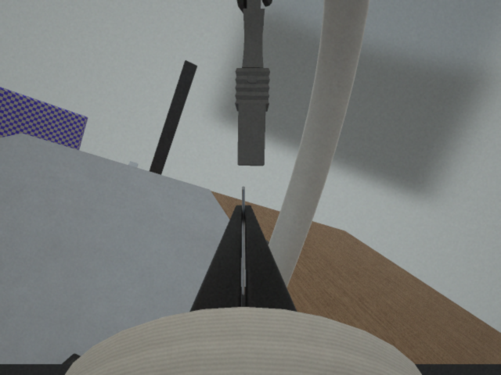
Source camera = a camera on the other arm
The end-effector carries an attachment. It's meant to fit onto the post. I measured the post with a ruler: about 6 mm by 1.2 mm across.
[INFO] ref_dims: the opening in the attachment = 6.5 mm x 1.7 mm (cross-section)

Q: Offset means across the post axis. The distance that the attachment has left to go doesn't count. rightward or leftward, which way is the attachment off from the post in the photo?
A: rightward
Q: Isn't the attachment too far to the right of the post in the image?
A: Yes
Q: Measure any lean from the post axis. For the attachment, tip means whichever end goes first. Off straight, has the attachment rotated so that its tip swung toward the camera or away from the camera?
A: Toward the camera
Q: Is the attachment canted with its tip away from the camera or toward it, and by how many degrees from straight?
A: Tip toward the camera, 9°
